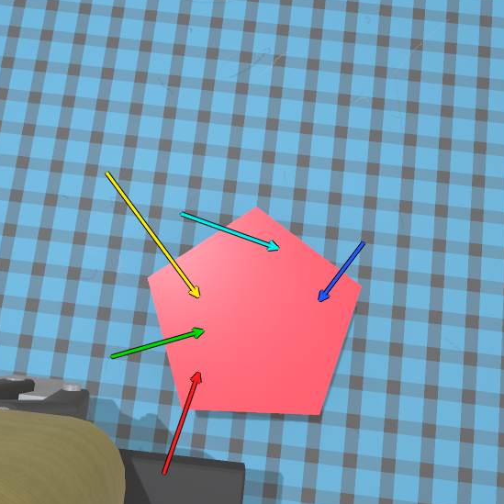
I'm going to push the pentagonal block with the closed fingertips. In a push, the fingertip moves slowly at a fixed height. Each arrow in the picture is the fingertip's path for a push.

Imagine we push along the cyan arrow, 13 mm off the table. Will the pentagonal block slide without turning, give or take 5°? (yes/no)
no
